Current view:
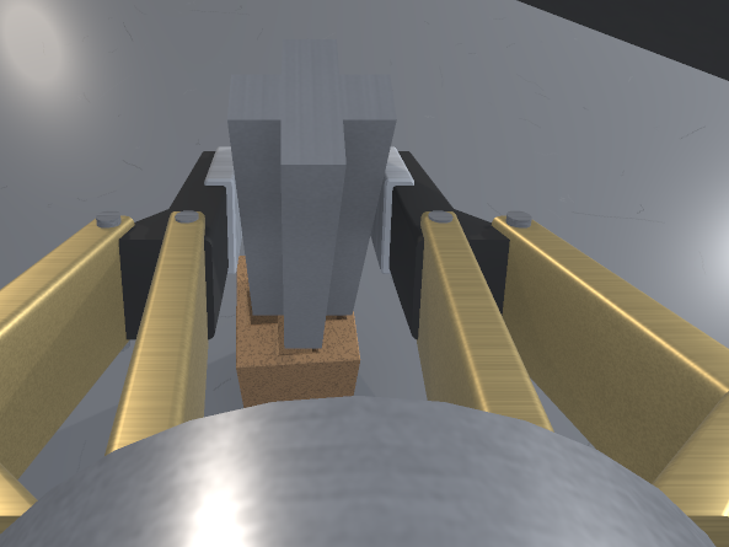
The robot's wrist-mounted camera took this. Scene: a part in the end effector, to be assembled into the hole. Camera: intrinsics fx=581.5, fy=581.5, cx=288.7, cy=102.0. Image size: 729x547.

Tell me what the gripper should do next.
Swing the part's top 5° to the far side, pivoting on its tip. Roll it 3° counterclockwise, as seen from its top. Move the part 2.8 mm left and 0.7 mm to the far side. Then guide it straight in.
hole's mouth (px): (294, 303)
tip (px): (302, 297)
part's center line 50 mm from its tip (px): (305, 231)
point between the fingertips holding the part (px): (306, 188)
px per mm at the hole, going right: 2.7
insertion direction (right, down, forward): [0.01, 0.71, 0.71]
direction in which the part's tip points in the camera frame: [0.00, 0.64, 0.77]
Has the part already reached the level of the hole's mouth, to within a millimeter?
no
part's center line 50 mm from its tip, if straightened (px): (303, 219)
